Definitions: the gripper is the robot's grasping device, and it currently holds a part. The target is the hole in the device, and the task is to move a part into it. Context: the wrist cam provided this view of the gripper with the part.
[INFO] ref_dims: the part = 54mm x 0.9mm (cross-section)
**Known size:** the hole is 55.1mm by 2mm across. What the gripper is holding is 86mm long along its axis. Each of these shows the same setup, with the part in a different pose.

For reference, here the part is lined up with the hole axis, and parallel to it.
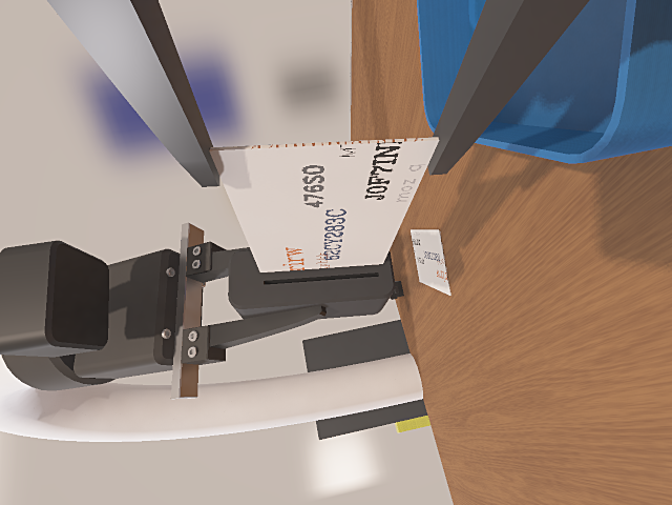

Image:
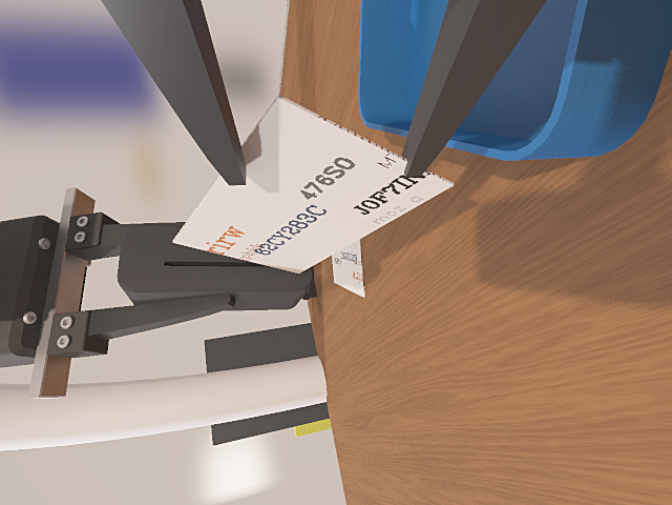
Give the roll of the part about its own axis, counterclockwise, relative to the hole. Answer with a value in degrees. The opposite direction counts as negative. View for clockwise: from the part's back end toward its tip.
-6.6

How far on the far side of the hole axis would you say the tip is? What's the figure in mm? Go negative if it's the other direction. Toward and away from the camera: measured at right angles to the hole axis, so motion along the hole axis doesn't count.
0

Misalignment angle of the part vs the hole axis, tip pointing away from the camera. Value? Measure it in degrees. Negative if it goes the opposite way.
-1.7

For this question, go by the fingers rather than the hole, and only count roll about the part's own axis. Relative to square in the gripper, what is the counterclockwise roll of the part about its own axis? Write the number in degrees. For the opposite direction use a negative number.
-7.1
